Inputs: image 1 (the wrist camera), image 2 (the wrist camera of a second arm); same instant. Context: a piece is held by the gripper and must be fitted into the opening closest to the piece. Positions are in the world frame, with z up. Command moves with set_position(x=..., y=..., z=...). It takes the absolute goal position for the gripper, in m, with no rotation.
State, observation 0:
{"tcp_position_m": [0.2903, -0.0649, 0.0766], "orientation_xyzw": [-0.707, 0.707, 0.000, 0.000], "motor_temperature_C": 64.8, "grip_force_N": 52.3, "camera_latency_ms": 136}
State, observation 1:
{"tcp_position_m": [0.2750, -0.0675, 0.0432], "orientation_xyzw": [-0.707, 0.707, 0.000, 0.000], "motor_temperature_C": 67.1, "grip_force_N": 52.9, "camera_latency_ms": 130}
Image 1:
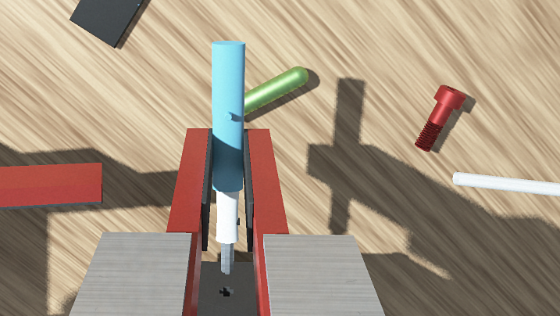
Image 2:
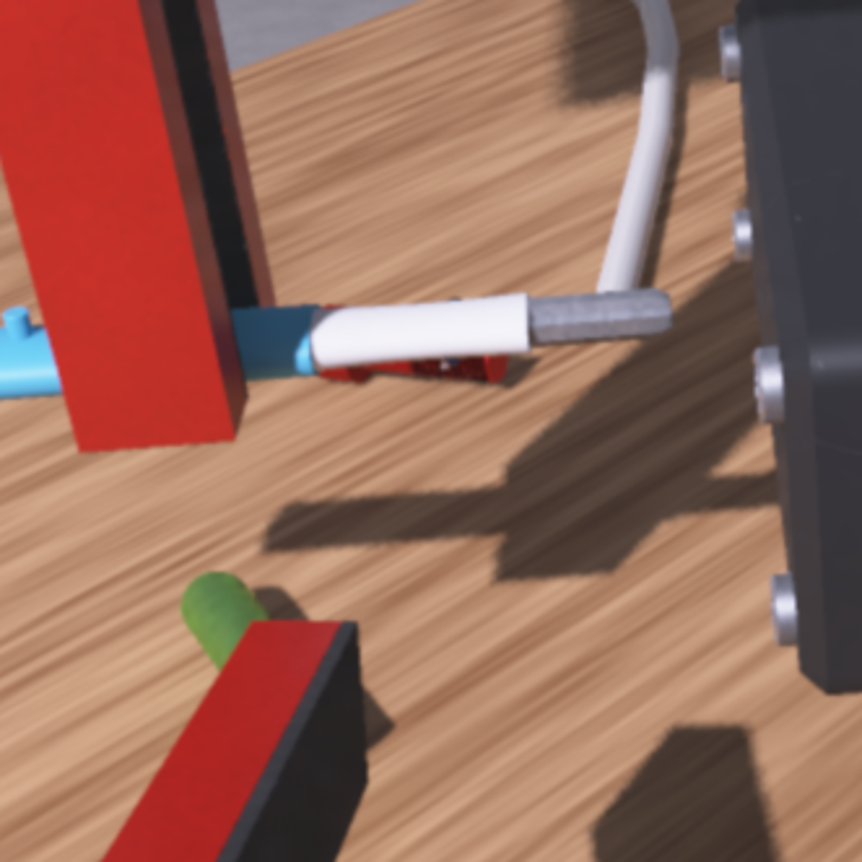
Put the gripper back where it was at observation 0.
set_position(x=0.2903, y=-0.0649, z=0.0766)
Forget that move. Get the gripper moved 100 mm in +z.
set_position(x=0.2750, y=-0.0675, z=0.1432)
